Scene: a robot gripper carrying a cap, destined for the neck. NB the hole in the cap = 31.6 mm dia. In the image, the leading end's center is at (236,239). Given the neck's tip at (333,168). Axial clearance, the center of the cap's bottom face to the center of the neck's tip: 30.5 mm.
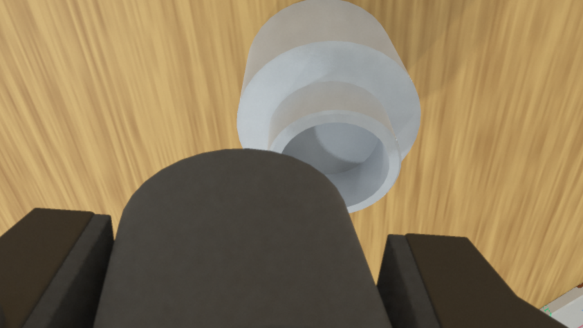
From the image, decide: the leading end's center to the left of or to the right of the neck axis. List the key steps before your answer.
Leading end at (236,239), neck at (333,168)
Gap along the axis ≈ 30.5 mm
Pushed straight on, it lands at (250,132)
Its miss has a component of 82.4 px to the left
Scale that way ≈ 4.47 px/mm
Offset = 82.4 / 4.47 = 18.4 mm
Final answer: left
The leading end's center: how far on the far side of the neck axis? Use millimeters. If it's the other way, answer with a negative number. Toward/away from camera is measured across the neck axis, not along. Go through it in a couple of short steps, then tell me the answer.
Leading end at (236,239), neck at (333,168)
Gap along the axis ≈ 30.5 mm
Pushed straight on, it lands at (250,132)
Its miss has a component of 37.6 px nearer to the camera
Scale that way ≈ 3.58 px/mm
Offset = 37.6 / 3.58 = 10.5 mm
Final answer: -10.5
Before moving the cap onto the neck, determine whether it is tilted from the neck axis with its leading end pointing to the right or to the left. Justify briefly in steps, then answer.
Leading end at (236,239)
10 mm back along its center line: (239,293)
If it were straight, that would be at (229,294)
The difference has a component of 10.5 px to the right
At about 7.08 px/mm, that's 10.5 / 7.08 = 1.5 mm
Its back end leans asin(1.5 / 10) = 9° that way, so its leading end points to the left
Final answer: left
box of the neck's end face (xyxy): [269, 114, 399, 214]
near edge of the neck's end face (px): (335,113)
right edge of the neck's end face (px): (398,168)
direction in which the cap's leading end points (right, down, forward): [-0.10, -0.54, 0.84]
